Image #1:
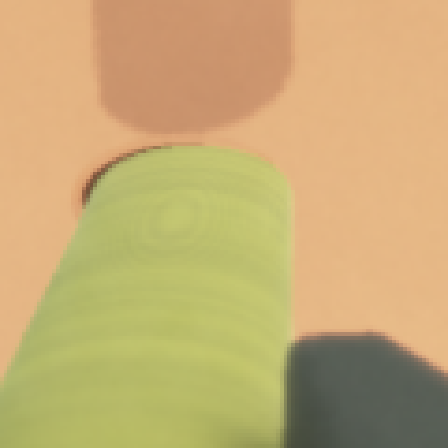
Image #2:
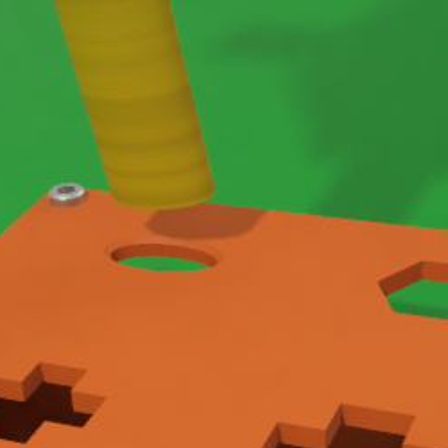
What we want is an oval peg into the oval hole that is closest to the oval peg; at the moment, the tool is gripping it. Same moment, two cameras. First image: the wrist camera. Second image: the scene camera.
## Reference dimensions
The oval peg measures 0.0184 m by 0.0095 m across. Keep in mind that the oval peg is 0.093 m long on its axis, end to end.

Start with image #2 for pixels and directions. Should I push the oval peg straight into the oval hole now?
Not yet. Swing the oval peg's tail end 9° right and 5° away from the camera, pivoting on its tip. Shift the oval peg 0.9 mm left. Then push it straight in.
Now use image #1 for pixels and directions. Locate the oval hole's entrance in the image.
(178, 197)
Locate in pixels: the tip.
(192, 197)
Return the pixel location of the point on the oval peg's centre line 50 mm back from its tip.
(153, 356)
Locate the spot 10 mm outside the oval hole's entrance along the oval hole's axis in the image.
(184, 203)
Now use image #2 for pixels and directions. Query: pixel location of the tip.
(163, 193)
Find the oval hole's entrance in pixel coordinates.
(163, 253)
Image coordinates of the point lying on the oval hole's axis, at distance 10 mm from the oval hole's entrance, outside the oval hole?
(158, 198)
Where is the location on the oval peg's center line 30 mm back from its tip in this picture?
(117, 22)
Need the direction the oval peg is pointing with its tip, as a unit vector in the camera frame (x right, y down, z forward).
[0.23, 0.75, 0.62]
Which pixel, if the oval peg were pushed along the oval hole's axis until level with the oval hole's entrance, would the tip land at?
(168, 252)
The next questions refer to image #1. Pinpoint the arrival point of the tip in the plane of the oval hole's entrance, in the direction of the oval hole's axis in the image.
(185, 190)
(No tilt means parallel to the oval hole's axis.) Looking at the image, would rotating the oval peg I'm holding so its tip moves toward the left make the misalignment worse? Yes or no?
No
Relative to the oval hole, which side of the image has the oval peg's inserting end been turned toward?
Right
